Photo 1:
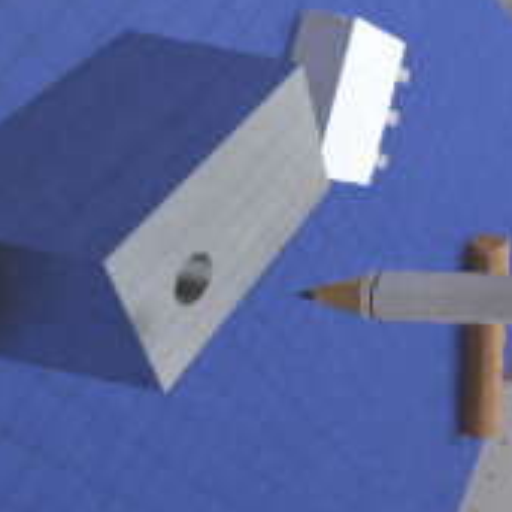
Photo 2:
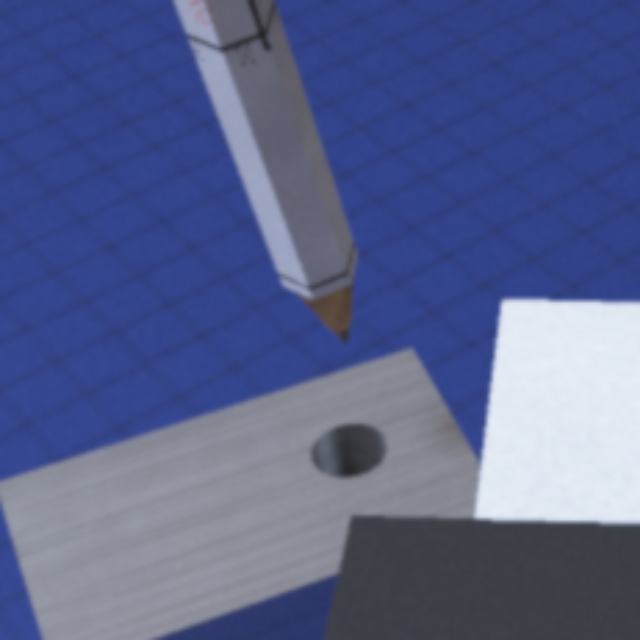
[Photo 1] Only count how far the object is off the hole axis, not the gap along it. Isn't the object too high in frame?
Yes
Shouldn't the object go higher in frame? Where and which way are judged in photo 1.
No
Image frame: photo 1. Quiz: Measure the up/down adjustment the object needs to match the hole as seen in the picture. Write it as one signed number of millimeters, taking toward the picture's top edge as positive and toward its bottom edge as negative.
-0.9 mm
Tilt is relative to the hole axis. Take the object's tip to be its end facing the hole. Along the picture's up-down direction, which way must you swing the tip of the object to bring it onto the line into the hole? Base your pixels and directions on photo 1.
Upward
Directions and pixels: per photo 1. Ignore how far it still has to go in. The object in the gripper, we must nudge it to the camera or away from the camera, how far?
Away from the camera, 3.2 mm.
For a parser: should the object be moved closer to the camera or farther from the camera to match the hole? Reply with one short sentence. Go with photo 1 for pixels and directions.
It should be moved farther from the camera.
